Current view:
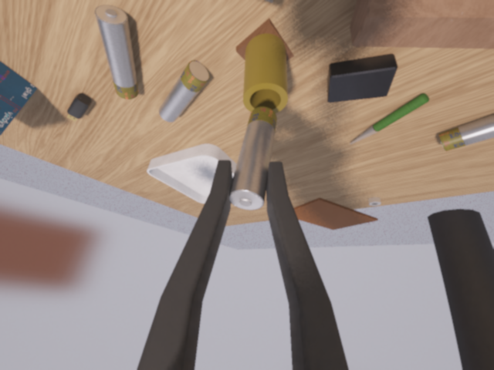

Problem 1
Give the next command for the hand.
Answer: Swing the grasped battery's back end 7° to the right and 15° away from the viewer, pivoting on its tip. Move the grasped battery 0.12 cm to the right and 0.65 cm toward the viewer. Then guide it straight in.
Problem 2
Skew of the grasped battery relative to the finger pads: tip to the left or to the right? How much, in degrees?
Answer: right, 8°
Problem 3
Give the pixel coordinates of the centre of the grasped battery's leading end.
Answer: (263, 118)
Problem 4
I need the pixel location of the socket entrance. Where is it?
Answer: (265, 100)
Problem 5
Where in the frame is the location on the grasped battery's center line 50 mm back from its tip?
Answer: (250, 177)
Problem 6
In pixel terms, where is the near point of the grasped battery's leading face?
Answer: (263, 106)
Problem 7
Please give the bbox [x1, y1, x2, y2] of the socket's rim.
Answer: [249, 88, 280, 111]
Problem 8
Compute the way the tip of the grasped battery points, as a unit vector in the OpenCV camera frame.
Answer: [0.18, -0.81, 0.56]
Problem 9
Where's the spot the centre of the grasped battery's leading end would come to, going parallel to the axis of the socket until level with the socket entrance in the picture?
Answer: (263, 107)
